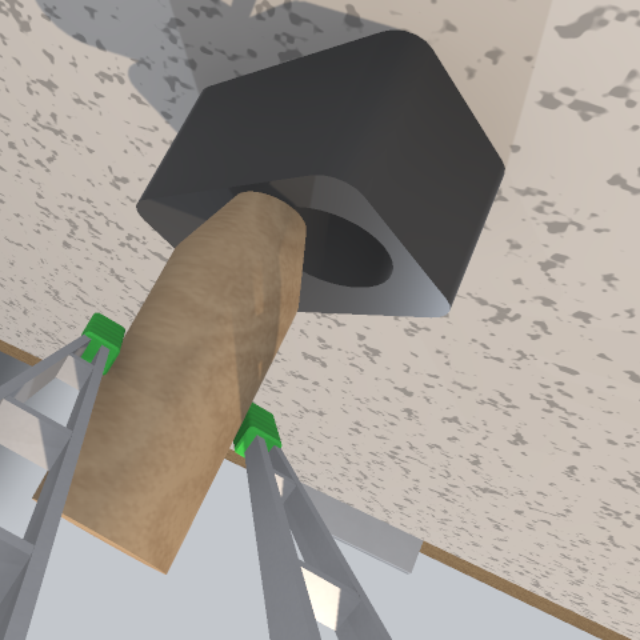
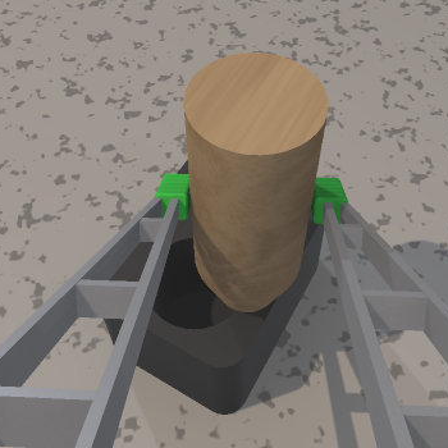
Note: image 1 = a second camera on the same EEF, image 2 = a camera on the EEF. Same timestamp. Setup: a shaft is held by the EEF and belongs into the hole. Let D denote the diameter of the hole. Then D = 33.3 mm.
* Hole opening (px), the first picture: (325, 249)
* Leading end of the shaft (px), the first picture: (269, 217)
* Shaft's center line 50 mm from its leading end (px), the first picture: (173, 395)
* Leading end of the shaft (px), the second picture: (246, 284)
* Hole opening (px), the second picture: (195, 280)
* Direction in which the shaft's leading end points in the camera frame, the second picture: [0.01, 0.66, 0.75]
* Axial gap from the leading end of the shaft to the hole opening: 1.5 mm
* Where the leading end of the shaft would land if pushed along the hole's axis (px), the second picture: (246, 287)
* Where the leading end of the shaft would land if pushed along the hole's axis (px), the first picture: (271, 212)
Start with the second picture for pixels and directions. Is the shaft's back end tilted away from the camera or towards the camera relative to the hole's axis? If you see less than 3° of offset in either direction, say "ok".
ok
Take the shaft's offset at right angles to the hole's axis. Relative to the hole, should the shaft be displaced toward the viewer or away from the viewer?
Away from the viewer
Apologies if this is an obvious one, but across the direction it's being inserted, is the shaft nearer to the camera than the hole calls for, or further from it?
nearer
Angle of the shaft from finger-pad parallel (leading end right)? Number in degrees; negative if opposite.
-0.9
